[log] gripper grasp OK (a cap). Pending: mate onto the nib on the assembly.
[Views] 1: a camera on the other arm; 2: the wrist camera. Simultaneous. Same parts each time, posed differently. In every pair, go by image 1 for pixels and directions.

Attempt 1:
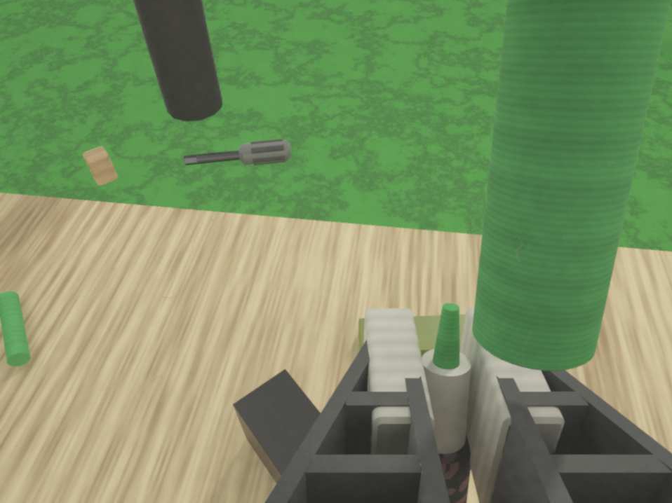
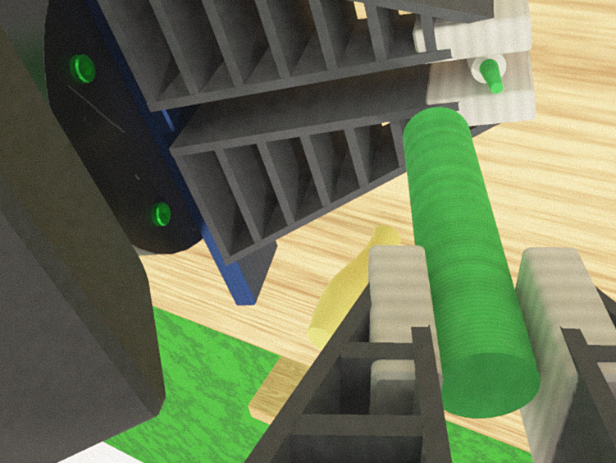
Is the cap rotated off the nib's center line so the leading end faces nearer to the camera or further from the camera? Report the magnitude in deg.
0.0°
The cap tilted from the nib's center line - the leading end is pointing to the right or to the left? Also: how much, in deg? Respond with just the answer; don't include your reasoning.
0.0°
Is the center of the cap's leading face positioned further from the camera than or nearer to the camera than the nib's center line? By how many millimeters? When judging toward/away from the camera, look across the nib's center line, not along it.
nearer, 9.2 mm
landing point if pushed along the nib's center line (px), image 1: [527, 360]

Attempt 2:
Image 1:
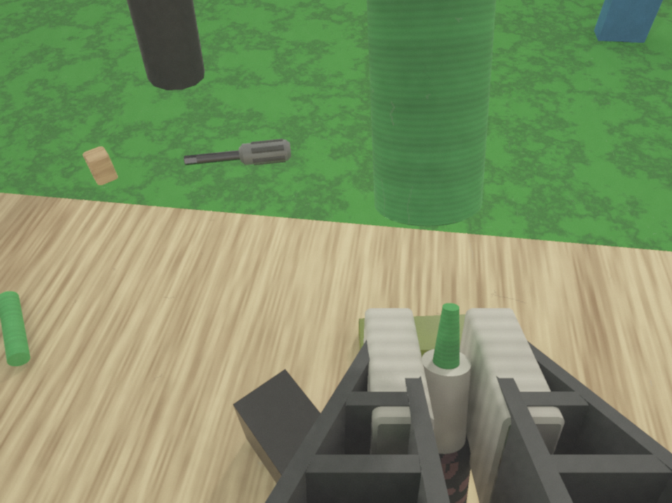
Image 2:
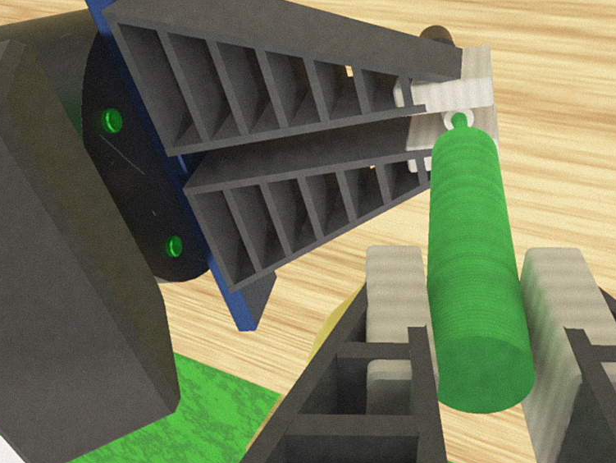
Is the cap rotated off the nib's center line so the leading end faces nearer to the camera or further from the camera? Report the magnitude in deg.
further, 6.8°
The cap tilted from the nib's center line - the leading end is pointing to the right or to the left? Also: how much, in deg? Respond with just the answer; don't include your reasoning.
right, 2.3°
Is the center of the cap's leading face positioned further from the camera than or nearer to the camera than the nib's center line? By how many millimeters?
nearer, 2.3 mm
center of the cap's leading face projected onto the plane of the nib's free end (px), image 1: [420, 313]

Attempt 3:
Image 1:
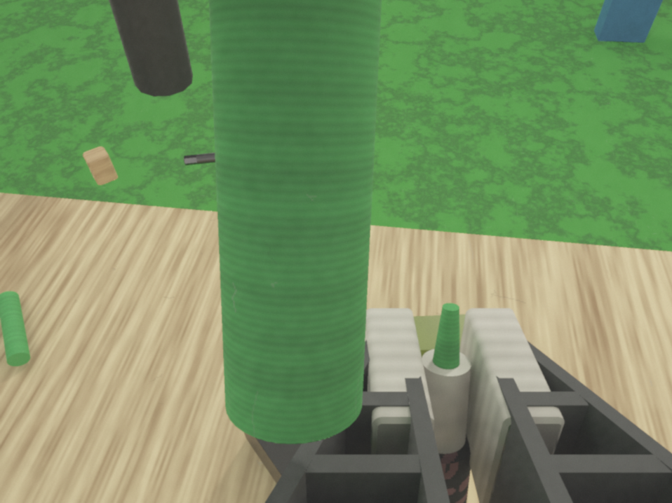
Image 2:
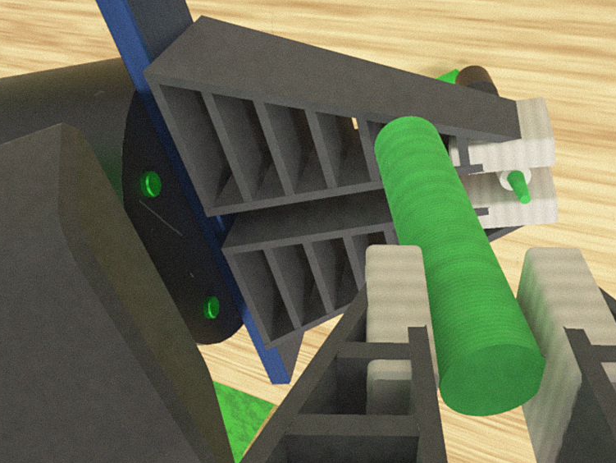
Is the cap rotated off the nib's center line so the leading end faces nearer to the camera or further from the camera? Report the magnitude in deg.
nearer, 5.3°
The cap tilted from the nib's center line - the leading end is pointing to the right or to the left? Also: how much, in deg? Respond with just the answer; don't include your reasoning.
left, 1.4°
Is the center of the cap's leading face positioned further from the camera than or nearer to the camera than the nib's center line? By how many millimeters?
nearer, 21.9 mm
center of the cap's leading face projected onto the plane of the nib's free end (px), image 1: [295, 417]

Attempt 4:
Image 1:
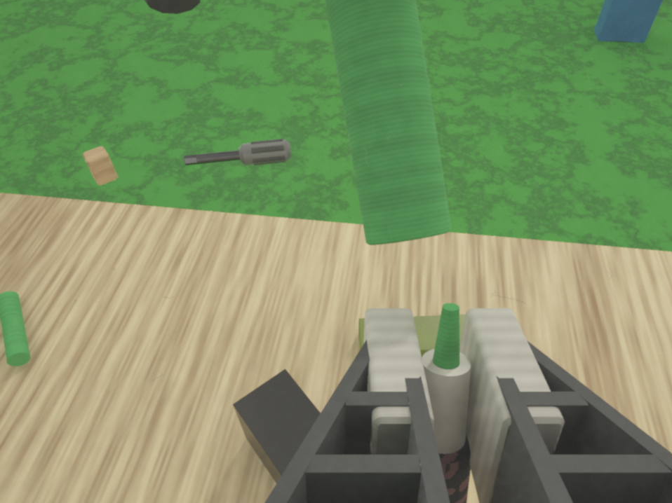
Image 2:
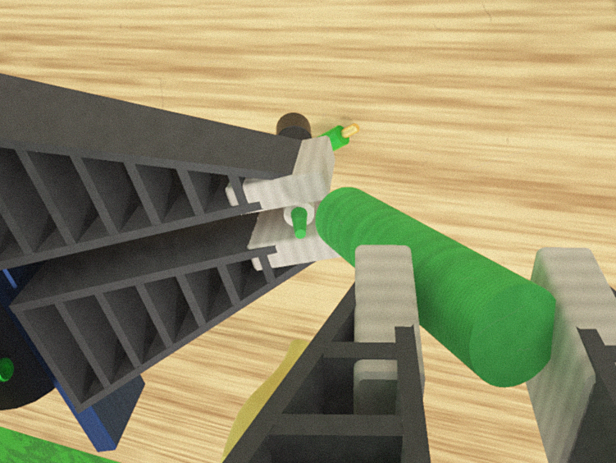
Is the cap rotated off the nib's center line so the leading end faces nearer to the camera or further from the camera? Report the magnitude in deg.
nearer, 16.1°
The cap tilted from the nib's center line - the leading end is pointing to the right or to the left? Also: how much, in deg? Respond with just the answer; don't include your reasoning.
right, 12.7°
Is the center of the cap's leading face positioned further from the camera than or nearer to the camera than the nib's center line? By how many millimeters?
further, 8.5 mm
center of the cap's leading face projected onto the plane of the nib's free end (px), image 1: [406, 275]

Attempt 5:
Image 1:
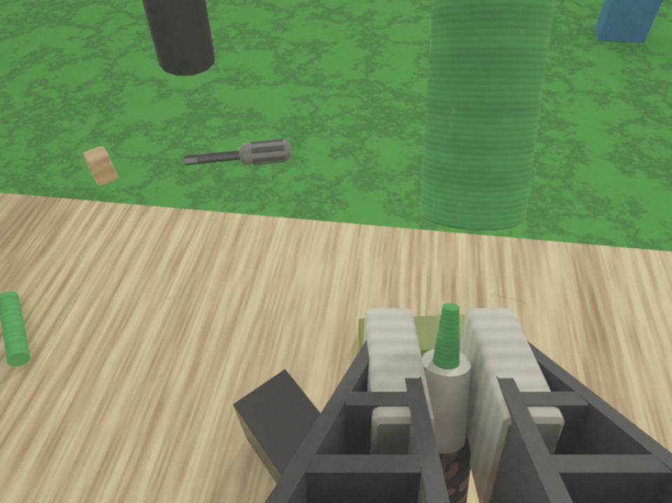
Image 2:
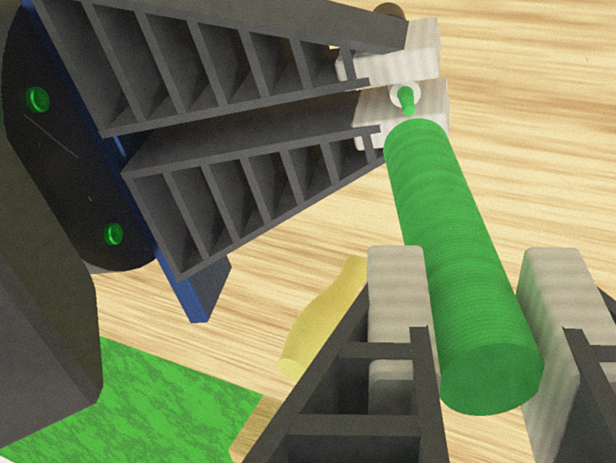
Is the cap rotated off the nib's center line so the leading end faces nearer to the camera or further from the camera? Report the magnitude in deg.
nearer, 2.6°
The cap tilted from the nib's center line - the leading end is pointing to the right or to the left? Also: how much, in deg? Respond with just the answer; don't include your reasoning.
left, 0.1°
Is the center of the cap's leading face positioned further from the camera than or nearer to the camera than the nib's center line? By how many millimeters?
0.0 mm
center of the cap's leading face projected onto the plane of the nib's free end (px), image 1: [462, 308]
